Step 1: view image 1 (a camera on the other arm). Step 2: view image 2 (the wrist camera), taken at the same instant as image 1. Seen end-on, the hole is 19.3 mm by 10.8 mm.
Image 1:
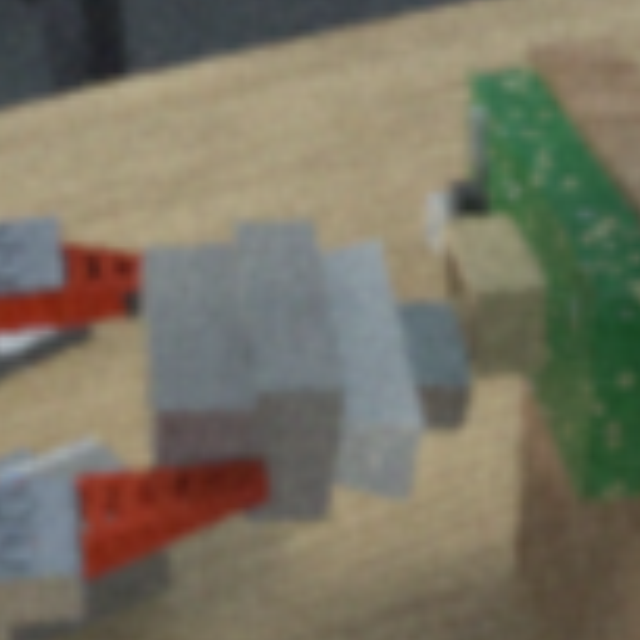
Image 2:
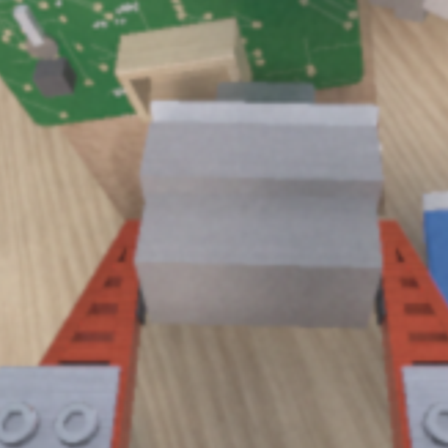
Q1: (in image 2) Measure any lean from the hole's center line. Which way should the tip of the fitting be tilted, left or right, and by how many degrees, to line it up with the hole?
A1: Left, 2.1 degrees
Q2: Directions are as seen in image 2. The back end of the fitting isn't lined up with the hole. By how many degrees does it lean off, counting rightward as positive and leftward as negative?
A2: -2.1°
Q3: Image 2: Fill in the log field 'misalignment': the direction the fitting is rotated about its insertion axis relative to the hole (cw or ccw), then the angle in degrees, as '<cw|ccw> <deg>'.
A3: cw 11.3
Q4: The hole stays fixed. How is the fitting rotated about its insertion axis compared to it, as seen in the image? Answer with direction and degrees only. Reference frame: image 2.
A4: clockwise 11.3 degrees
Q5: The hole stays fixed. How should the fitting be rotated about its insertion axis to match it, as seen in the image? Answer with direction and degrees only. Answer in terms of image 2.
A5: counterclockwise 11.3 degrees
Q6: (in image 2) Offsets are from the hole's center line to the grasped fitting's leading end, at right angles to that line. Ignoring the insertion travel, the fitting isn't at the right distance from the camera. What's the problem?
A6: It's too close to the camera.
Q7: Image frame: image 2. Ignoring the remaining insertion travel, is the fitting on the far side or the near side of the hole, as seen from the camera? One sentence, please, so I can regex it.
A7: It is on the near side.
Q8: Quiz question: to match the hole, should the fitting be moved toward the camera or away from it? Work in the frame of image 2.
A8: Away from it
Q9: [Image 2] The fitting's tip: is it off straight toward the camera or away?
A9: Away, by 5.5°.
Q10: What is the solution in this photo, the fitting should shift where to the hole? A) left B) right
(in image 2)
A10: A
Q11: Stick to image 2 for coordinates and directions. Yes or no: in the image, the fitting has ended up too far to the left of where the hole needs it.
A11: No
